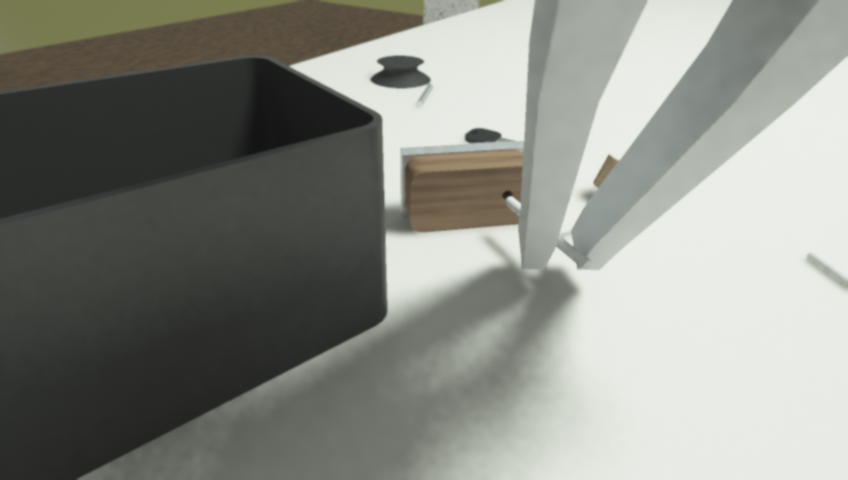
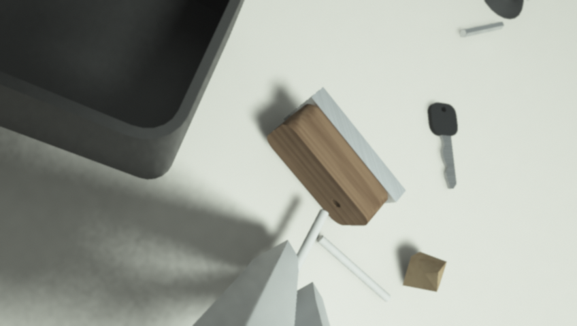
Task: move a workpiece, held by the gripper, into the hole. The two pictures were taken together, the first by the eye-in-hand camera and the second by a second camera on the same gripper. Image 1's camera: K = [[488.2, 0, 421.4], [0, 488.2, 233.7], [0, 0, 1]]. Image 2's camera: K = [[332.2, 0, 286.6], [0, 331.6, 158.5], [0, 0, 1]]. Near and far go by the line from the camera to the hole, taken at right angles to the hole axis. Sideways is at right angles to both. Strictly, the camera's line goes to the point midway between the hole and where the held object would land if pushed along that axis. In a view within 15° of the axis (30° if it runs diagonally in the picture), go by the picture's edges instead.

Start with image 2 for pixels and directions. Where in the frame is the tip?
(324, 211)
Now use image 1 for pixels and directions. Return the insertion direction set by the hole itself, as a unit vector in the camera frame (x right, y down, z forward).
[-0.18, -0.55, 0.81]
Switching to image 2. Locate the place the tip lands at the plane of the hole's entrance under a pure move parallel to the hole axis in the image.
(335, 199)
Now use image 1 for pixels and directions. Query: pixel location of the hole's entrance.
(507, 195)
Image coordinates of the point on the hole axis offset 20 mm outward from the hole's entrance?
(523, 219)
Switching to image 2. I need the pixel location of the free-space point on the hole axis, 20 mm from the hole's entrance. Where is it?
(307, 234)
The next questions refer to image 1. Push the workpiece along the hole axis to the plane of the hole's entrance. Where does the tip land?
(503, 192)
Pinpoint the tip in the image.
(508, 200)
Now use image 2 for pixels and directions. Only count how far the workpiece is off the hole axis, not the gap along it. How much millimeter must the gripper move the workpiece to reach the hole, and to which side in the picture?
1.5 mm to the right
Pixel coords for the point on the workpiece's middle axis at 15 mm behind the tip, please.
(308, 241)
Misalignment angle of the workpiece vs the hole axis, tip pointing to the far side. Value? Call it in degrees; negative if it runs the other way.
-5.5
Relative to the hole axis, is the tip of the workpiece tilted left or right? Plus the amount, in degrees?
14.5 degrees left
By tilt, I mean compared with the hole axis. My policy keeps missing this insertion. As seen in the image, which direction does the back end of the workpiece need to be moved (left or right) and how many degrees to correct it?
Left, 14.5 degrees
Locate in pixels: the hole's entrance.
(336, 203)
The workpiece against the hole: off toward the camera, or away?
toward the camera
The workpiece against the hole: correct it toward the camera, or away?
away
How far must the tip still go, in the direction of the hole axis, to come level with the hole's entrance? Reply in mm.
7.6 mm
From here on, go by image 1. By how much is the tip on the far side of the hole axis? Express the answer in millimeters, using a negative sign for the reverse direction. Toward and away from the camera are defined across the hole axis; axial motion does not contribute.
-2.6
